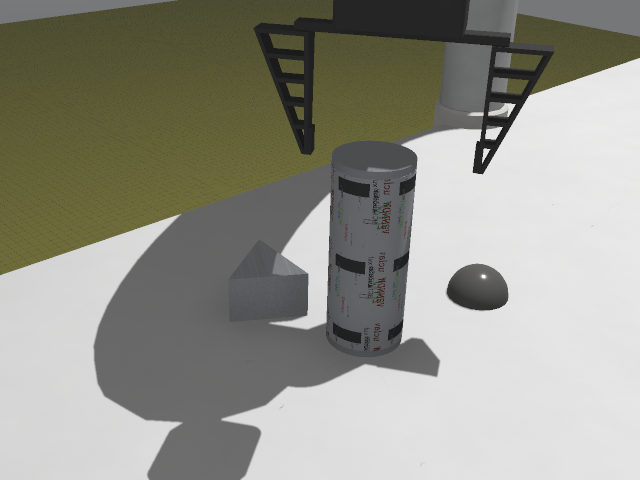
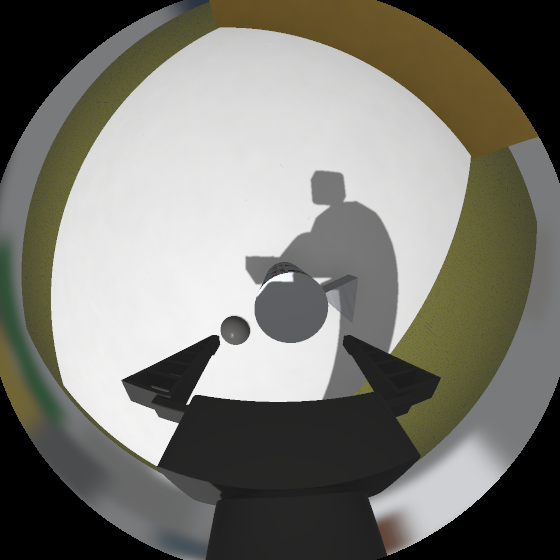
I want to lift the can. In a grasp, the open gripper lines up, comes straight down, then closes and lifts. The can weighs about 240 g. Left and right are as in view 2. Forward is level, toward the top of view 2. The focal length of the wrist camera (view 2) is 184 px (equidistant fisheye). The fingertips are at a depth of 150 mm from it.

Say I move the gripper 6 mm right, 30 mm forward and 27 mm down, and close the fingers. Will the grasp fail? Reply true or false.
false

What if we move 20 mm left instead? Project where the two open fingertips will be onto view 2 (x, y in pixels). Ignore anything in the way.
(199, 338) and (321, 341)

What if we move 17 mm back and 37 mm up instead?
(209, 380) and (354, 379)
